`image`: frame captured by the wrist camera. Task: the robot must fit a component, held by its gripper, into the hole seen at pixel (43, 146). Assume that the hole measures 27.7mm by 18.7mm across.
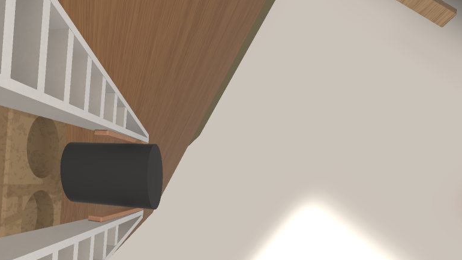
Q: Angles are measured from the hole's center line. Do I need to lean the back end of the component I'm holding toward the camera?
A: Yes.
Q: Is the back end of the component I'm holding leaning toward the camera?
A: No.
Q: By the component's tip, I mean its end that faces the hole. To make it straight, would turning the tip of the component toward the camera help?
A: No
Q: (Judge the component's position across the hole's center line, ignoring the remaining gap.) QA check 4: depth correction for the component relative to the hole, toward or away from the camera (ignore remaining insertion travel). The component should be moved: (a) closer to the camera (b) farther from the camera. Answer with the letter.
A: a
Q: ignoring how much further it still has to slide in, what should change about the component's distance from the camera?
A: make it closer
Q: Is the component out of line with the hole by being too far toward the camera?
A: No
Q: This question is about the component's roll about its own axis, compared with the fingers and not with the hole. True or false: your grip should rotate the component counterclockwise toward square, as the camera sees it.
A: False
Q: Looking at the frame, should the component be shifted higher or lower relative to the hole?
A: Higher
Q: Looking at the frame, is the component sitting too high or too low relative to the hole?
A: Too low
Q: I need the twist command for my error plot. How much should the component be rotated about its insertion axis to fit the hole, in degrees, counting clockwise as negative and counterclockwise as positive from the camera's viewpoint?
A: -14°
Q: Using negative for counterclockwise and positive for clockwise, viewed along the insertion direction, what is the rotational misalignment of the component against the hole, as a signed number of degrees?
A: -14°
